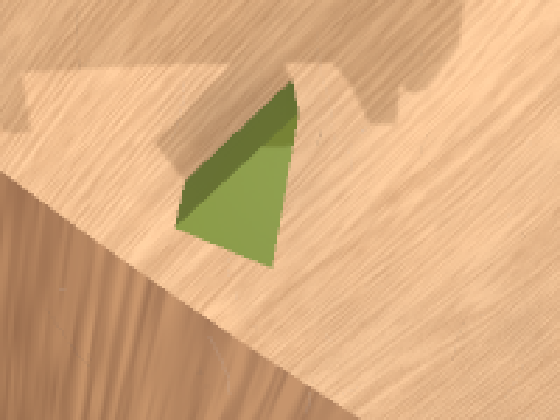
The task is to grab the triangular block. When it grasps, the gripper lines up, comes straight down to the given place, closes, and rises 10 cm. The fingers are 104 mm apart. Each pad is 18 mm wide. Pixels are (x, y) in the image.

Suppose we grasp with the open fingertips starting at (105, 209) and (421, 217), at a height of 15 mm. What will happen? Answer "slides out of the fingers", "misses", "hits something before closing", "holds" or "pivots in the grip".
holds
